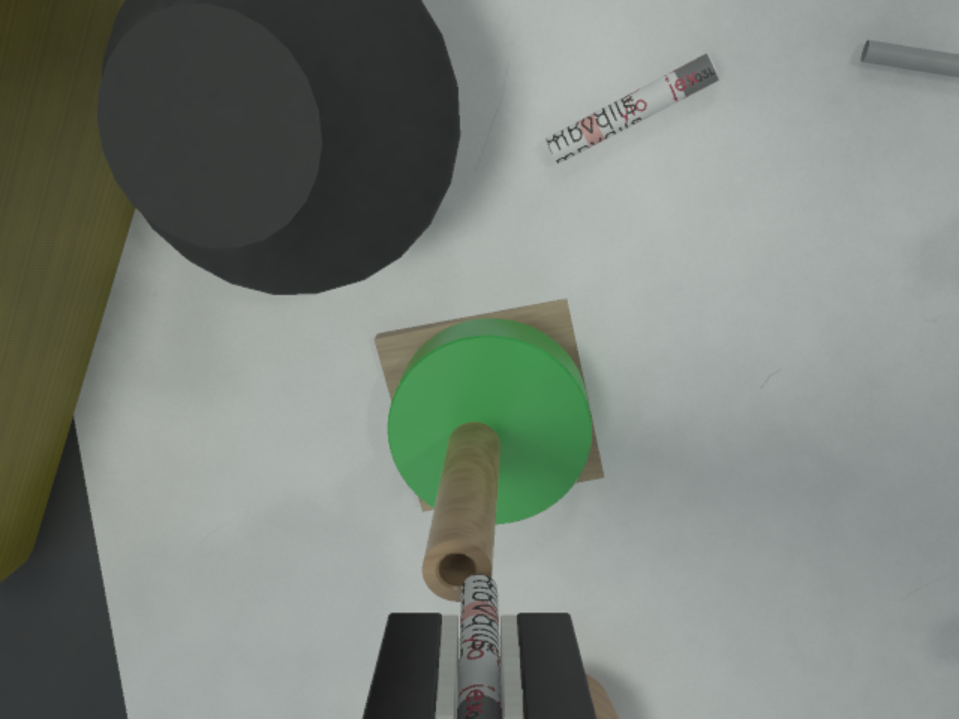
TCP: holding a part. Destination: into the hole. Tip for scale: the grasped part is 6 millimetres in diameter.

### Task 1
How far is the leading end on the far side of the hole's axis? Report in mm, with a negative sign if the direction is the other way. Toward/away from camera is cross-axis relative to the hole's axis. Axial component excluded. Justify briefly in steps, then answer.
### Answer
Leading end at (479, 590), hole at (457, 571)
Gap along the axis ≈ 2.6 mm
Pushed straight in, it lands at (480, 581)
Its miss has a component of 7.3 px away from the camera
Scale that way ≈ 5.22 px/mm
Offset = 7.3 / 5.22 = 1.4 mm
=> +1.4
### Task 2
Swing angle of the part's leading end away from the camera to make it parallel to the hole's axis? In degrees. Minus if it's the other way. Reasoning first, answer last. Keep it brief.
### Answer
Leading end at (479, 590)
20 mm back along its center line: (479, 669)
If it were straight, that would be at (472, 668)
The difference has a component of 0.1 px away from the camera
At about 5.89 px/mm, that's 0.1 / 5.89 = 0.0 mm
Its rear end leans asin(0.0 / 20) = 0° that way
=> 0
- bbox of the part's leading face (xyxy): [461, 574, 497, 605]
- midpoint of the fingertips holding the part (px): (479, 672)
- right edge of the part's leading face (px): (497, 591)
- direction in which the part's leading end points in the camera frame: [0.00, -0.31, 0.95]
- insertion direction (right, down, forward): [0.05, -0.31, 0.95]
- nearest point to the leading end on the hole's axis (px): (455, 579)
